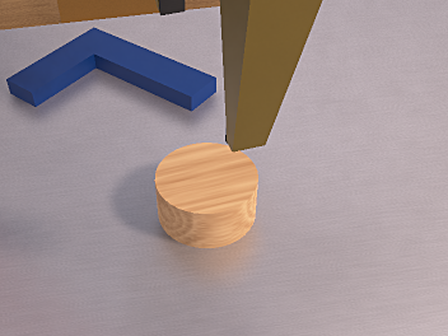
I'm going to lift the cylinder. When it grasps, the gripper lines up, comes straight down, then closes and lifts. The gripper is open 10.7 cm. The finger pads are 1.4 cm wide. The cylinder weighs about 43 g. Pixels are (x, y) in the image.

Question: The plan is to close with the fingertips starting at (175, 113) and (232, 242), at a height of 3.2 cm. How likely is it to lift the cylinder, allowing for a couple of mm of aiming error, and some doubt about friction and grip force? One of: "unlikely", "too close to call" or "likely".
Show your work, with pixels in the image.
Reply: Way in: clear.
Between the pads: nothing. They close 0.4 cm short of it.
Answer: unlikely
